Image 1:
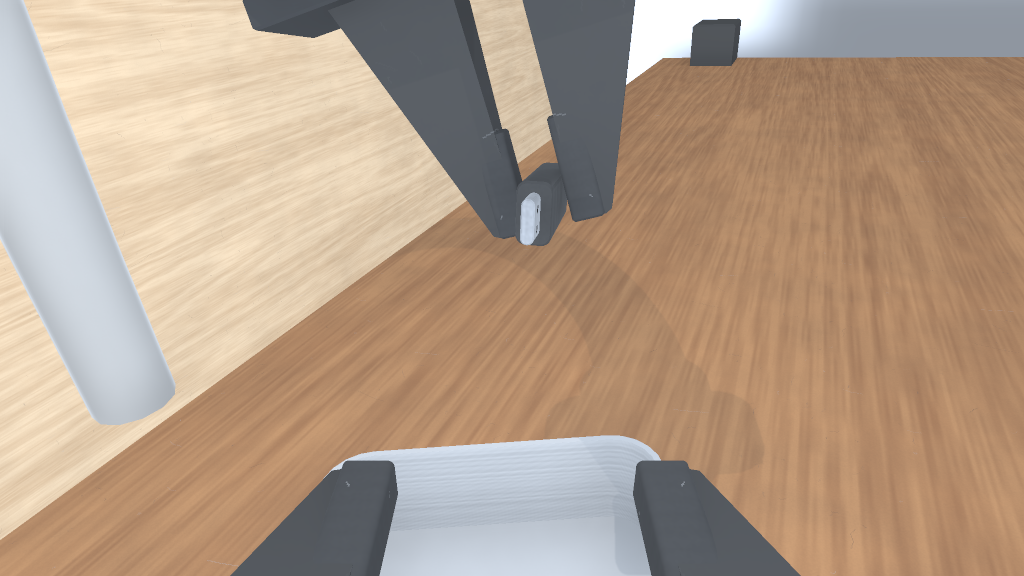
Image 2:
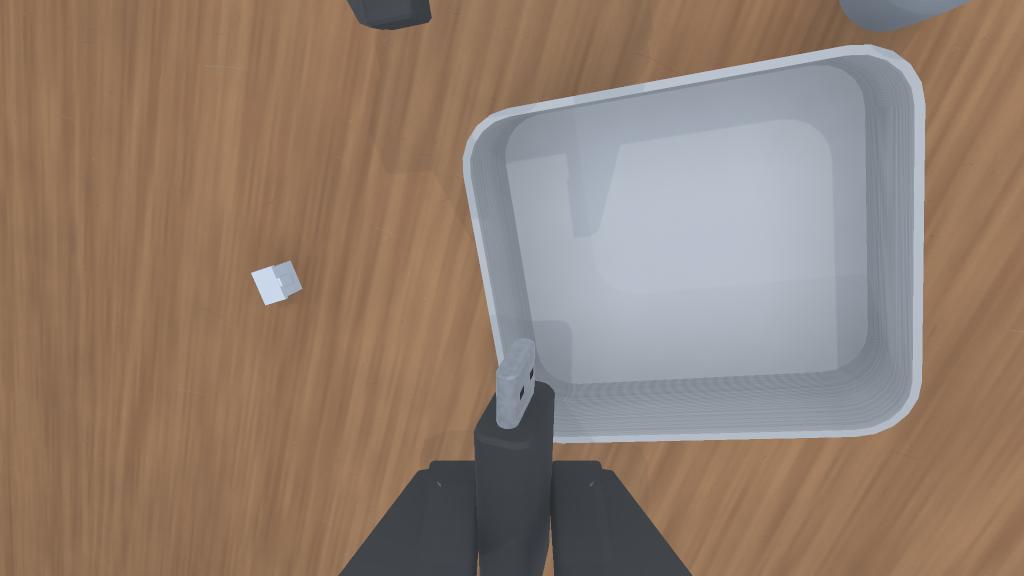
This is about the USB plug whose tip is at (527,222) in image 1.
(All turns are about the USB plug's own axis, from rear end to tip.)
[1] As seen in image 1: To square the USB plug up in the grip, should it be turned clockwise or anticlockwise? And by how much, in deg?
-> 18 deg anticlockwise
